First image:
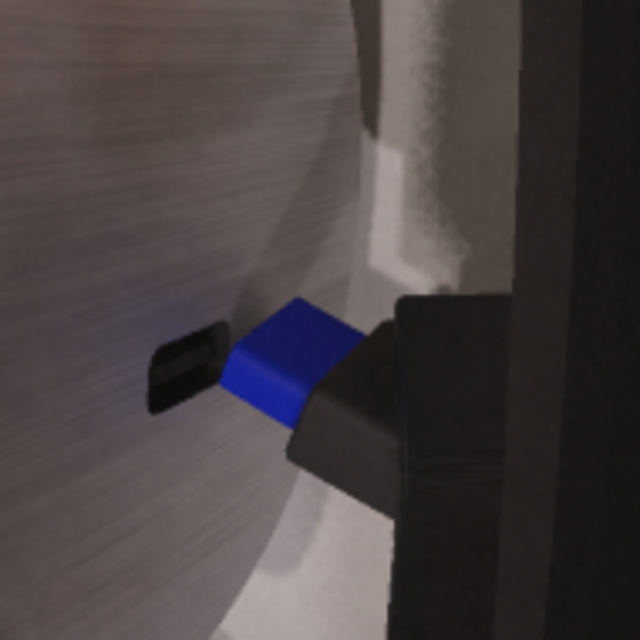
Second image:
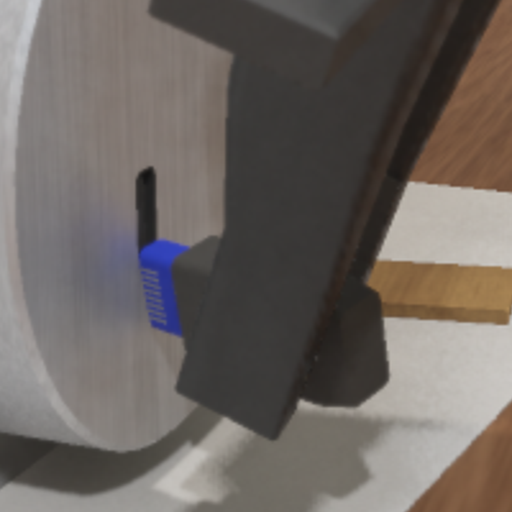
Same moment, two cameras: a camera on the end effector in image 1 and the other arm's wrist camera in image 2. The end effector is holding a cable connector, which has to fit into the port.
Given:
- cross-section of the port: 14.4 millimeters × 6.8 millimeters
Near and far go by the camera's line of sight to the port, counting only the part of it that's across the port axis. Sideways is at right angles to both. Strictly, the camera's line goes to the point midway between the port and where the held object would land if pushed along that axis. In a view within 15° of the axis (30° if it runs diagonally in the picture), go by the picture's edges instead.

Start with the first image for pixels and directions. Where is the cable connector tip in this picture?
(259, 339)

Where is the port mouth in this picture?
(190, 366)

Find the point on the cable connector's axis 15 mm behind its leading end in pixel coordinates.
(390, 414)

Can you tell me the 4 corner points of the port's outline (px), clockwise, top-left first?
(149, 350), (231, 316), (226, 379), (145, 420)

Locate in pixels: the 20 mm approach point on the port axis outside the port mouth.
(397, 414)

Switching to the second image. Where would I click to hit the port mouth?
(146, 214)

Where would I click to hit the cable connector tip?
(157, 283)

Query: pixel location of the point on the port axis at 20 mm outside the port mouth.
(268, 226)

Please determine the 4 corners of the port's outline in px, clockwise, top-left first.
(135, 173), (155, 163), (158, 253), (138, 265)

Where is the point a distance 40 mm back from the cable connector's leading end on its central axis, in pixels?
(362, 348)

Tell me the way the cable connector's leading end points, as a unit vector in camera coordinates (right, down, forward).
[-0.72, -0.17, 0.67]

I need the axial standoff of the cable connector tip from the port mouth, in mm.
1.4 mm

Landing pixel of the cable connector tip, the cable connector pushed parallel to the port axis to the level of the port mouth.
(149, 282)

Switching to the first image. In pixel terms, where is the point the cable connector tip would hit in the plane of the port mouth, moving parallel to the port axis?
(247, 336)

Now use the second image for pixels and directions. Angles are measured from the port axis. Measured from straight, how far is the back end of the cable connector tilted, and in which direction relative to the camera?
19°, toward the camera

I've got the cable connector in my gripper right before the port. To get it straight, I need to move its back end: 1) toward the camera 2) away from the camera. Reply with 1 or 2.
2

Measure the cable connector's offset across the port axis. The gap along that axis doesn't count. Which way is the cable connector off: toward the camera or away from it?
Away from the camera, 3.8 mm.

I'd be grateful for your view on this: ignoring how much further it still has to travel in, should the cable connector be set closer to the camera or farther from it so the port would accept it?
closer

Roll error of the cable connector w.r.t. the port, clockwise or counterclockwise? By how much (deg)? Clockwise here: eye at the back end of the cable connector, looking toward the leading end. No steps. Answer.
Counterclockwise, 12°

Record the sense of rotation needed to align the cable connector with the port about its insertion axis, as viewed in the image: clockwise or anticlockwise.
clockwise

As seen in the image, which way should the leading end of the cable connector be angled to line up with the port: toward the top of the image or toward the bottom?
bottom

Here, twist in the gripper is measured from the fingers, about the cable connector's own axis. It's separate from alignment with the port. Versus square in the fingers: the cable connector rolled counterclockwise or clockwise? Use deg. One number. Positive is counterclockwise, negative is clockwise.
-1
